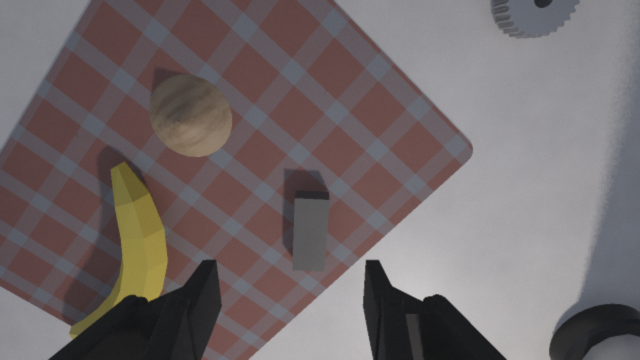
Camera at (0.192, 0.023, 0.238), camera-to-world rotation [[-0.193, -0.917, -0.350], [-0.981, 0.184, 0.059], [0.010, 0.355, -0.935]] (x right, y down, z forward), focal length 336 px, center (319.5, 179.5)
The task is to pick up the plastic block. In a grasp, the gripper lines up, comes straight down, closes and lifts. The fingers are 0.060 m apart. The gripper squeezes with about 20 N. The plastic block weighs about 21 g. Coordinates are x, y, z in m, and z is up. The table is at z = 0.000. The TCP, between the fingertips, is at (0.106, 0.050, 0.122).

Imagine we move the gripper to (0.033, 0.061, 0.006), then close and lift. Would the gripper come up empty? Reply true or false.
false

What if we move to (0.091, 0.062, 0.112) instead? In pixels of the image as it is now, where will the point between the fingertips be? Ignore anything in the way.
(275, 300)

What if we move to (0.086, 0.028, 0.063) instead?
(342, 240)

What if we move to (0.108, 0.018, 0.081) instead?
(357, 220)

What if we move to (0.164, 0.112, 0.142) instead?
(53, 206)

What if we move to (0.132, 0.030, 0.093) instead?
(325, 191)

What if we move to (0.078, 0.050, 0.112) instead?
(306, 317)

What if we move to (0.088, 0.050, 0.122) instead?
(300, 316)
